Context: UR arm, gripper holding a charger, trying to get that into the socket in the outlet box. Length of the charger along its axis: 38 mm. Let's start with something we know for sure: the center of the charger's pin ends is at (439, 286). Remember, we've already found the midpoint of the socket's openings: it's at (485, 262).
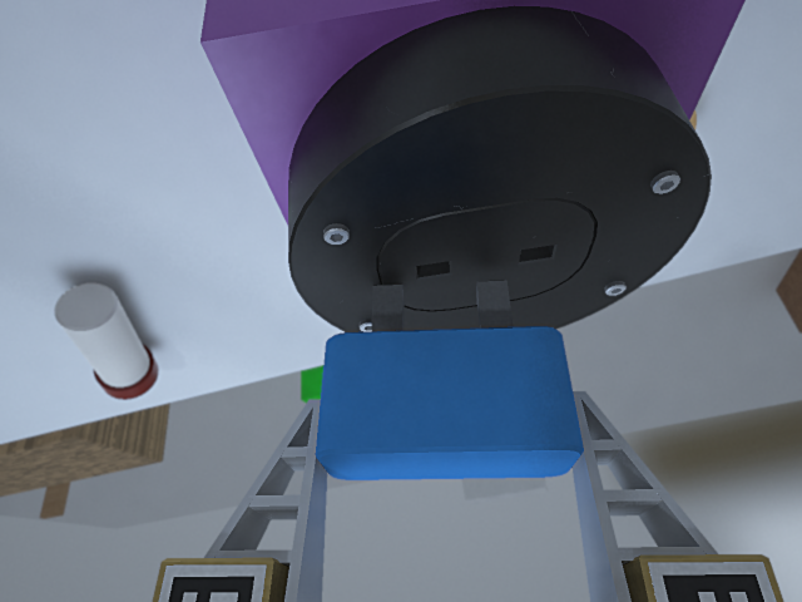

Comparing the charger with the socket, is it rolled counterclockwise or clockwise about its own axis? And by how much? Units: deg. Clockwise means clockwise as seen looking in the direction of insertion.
2 deg clockwise

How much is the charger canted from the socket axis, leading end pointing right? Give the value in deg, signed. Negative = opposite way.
6

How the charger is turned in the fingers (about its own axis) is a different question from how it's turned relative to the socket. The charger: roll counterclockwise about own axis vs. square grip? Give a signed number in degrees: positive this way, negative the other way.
-1

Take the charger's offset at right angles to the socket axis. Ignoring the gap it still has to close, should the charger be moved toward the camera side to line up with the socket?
Yes
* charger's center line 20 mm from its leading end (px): (443, 371)
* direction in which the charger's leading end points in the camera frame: [0.00, -0.84, 0.54]

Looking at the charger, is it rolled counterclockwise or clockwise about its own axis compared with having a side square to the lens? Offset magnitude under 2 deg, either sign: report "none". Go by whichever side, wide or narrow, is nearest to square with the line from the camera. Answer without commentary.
none

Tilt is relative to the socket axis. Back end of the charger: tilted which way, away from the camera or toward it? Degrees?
Toward the camera, 3°
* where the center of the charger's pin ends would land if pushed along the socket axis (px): (438, 278)
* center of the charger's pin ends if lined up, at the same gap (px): (487, 271)

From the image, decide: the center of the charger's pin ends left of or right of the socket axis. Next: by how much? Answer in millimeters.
10.5 mm left

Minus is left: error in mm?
-10.5 mm
